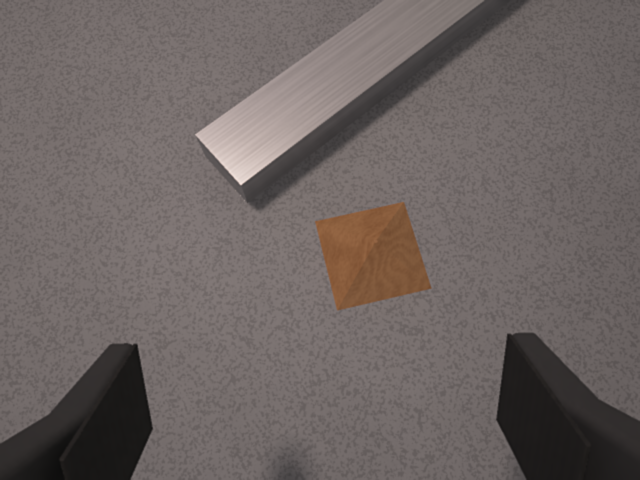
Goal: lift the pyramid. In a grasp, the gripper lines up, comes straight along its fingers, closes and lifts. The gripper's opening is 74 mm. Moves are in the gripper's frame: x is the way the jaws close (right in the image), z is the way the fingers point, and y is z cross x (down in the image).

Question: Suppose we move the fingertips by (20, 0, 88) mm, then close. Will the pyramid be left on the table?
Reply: Yes.

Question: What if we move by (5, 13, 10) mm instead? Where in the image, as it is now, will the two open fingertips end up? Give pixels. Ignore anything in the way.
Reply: (188, 405) and (499, 397)

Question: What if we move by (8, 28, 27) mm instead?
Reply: (220, 407) and (484, 400)

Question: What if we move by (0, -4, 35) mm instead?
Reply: (185, 293) and (456, 285)

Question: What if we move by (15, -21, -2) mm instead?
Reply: (207, 301) and (598, 291)

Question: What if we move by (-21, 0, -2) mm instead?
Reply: (40, 396) and (402, 386)

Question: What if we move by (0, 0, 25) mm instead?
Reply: (177, 325) and (465, 318)

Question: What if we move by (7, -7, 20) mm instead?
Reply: (196, 309) and (501, 301)
